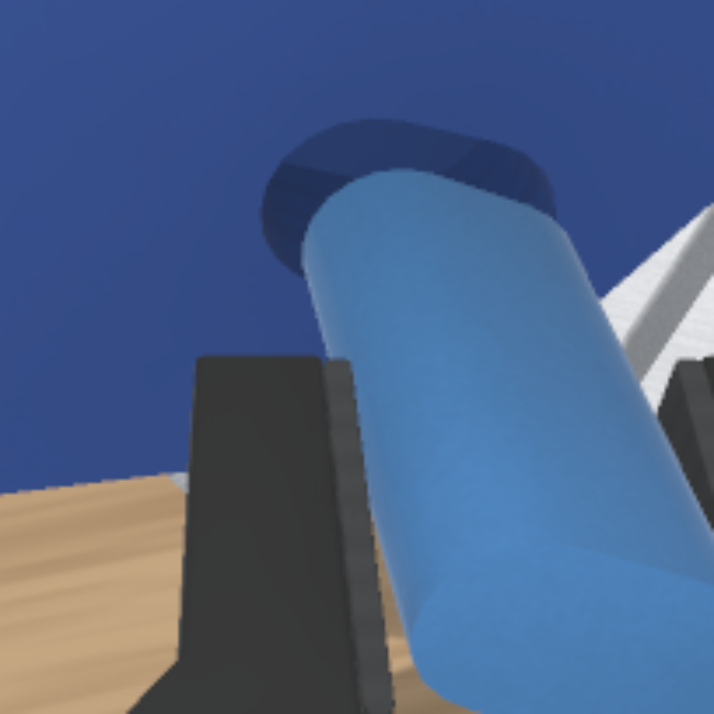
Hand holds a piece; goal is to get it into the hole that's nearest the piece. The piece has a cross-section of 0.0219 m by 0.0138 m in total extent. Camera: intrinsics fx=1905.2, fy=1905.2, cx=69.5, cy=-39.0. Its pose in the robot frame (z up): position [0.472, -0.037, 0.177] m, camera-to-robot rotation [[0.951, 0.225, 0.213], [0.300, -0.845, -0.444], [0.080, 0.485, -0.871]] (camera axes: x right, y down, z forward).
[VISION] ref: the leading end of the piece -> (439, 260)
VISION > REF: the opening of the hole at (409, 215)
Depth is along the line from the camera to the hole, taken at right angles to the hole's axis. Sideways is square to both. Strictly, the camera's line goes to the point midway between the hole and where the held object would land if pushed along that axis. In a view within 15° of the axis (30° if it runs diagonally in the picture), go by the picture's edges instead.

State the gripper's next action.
Roll the piece 5° counterclockwise, as seen from its rear end. Move the piece 2 mm farther from the camera. Then guide it straight in.
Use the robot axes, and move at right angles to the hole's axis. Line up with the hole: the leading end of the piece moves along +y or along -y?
-y
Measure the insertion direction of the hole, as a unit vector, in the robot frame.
[0.00, 0.00, -1.00]
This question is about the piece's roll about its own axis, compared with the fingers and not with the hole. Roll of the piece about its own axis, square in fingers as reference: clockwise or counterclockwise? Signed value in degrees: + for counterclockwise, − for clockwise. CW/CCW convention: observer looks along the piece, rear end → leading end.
-23
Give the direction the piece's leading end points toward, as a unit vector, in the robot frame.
[0.03, -0.02, -1.00]
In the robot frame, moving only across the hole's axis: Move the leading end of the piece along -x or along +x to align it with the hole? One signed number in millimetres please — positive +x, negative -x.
+1
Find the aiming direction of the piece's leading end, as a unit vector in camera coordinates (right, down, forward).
[-0.06, -0.46, 0.89]
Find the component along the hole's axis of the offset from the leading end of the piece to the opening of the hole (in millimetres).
9
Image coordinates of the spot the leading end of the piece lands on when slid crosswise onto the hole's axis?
(436, 285)
